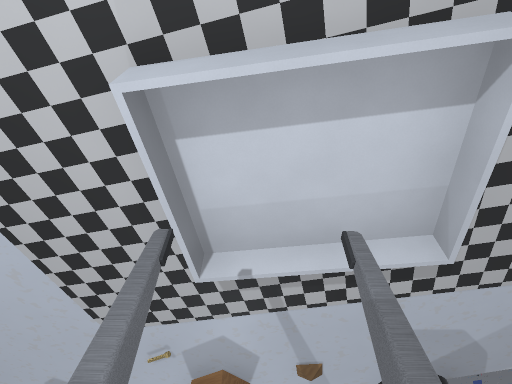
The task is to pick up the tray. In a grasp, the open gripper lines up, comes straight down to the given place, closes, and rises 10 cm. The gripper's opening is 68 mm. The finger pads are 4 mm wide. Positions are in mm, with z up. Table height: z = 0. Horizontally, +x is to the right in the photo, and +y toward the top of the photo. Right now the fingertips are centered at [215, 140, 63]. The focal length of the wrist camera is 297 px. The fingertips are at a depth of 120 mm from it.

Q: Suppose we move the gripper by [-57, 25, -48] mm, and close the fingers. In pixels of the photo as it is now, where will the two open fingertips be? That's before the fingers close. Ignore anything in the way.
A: [70, 123] and [210, 124]

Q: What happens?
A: It's held firmly, and lifts cleanly.

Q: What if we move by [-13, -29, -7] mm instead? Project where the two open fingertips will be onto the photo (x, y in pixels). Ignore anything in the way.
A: [160, 262] and [300, 264]

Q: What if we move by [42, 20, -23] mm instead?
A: [275, 160] and [436, 162]

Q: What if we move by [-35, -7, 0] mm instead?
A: [93, 243] and [253, 245]

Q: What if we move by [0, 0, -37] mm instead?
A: [190, 179] and [325, 180]

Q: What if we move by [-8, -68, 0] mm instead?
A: [180, 319] and [305, 321]

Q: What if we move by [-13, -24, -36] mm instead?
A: [171, 214] and [295, 216]

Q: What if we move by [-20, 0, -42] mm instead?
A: [153, 172] and [284, 174]

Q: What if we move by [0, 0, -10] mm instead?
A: [178, 215] and [336, 217]
